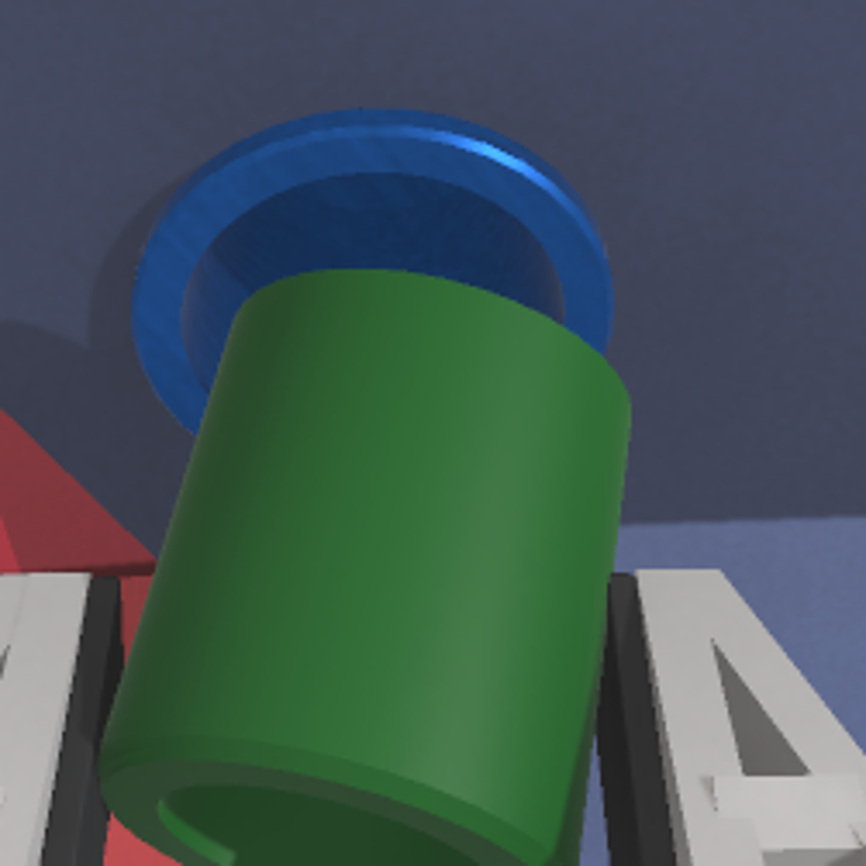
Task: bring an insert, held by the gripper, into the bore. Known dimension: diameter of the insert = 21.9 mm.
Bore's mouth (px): (374, 324)
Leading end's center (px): (428, 380)
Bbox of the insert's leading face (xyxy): [231, 269, 630, 479]
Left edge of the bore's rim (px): (181, 329)
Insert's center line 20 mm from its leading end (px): (334, 821)
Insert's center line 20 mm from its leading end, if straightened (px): (437, 765)
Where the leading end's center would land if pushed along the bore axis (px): (426, 281)
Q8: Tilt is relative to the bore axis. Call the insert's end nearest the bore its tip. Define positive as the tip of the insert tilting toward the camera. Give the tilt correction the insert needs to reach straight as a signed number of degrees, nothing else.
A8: -17
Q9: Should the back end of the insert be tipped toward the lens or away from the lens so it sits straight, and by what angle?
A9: Toward the lens, 17°
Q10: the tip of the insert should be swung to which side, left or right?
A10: left
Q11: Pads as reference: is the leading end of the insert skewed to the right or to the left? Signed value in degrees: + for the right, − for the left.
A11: 12
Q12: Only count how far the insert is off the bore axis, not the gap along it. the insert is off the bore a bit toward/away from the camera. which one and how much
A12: toward, 3.1 mm
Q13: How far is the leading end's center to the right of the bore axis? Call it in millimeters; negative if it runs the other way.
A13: 3.0
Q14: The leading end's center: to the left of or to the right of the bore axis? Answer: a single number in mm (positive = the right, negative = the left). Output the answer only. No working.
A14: 3.0
